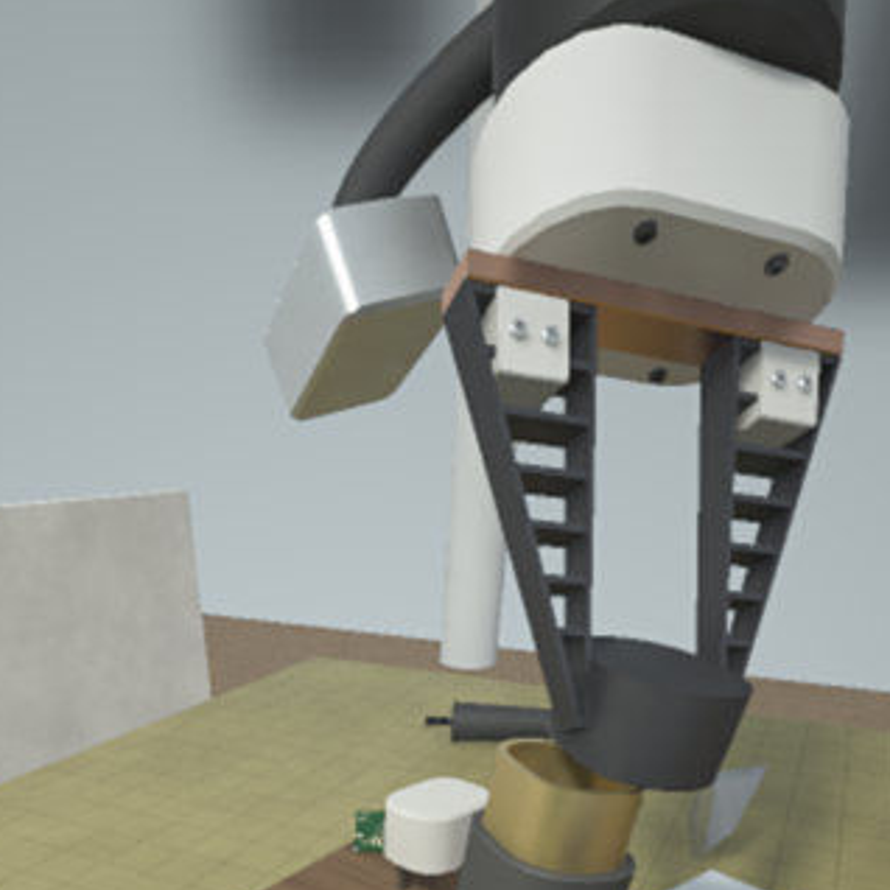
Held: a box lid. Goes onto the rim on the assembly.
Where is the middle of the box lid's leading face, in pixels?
(628,753)
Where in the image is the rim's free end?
(570,764)
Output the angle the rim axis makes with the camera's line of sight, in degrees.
74
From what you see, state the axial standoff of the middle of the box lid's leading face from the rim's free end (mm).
4
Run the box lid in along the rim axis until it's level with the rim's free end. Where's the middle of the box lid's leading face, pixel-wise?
(623,767)
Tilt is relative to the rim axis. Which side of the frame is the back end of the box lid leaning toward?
Right
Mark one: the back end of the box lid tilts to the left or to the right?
right
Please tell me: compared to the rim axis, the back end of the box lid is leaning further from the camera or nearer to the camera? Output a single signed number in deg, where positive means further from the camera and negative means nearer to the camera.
-3
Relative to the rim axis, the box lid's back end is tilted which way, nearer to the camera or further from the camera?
nearer
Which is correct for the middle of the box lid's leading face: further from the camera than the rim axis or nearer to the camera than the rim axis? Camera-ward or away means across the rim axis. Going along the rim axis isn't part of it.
further
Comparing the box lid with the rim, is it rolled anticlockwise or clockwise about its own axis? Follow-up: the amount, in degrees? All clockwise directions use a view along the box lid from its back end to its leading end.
0°
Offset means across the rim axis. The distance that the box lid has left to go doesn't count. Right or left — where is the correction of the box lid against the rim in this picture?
Left
